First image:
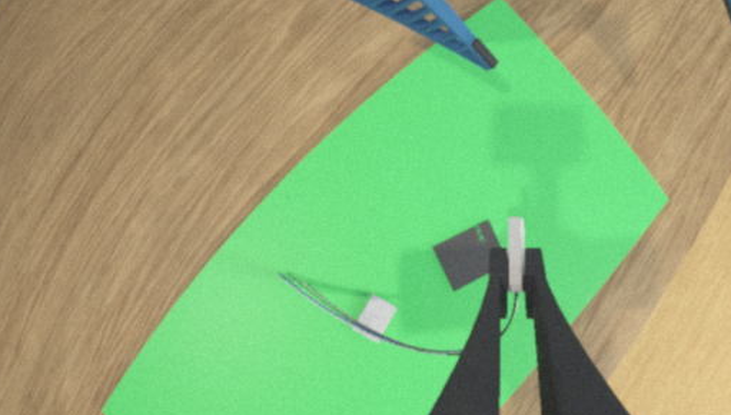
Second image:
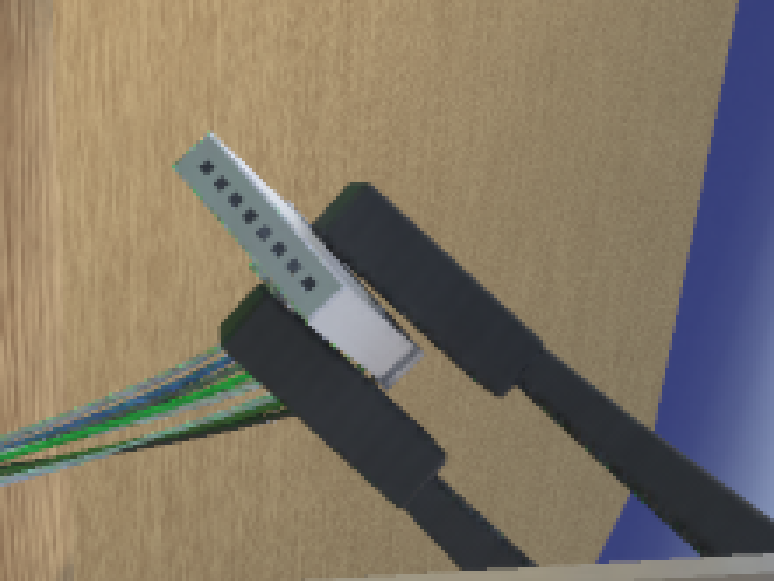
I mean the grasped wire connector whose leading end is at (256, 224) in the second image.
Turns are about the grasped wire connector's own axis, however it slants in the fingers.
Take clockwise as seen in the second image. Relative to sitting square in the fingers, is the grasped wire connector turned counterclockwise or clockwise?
clockwise
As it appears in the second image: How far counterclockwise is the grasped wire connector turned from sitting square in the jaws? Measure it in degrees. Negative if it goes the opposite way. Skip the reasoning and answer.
-6
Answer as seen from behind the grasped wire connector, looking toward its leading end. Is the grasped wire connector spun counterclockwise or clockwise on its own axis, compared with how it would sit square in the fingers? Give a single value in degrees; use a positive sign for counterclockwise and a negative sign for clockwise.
6
